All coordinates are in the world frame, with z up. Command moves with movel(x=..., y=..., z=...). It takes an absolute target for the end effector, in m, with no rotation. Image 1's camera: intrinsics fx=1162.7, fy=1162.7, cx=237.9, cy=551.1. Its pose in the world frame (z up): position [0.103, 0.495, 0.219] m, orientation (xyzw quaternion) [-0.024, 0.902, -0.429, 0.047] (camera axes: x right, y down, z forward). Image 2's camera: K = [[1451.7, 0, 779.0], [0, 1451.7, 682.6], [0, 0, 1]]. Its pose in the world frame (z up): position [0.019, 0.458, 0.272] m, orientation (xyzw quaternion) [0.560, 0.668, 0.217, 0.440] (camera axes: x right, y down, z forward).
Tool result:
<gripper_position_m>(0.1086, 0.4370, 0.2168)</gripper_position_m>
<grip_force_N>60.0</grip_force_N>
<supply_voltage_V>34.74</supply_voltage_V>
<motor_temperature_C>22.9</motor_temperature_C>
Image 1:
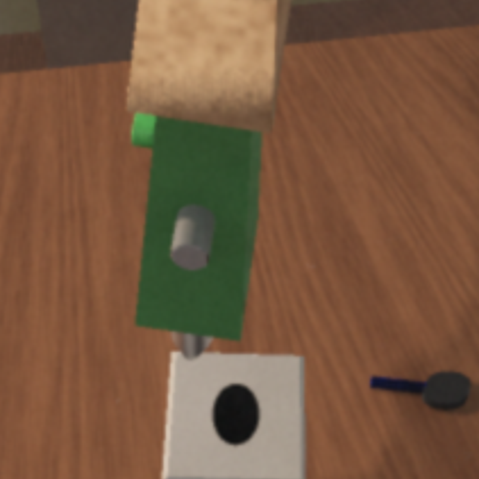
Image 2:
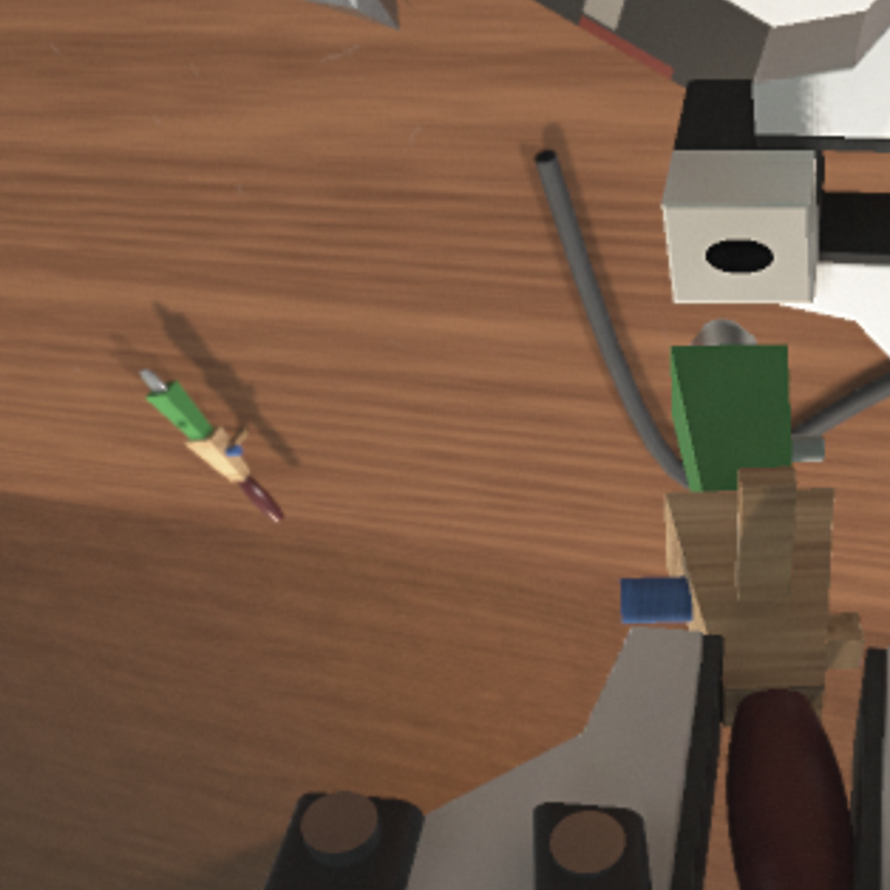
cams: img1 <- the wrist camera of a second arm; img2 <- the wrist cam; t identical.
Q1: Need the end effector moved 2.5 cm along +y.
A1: movel(x=0.1086, y=0.4620, z=0.2168)

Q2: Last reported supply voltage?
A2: 34.74 V
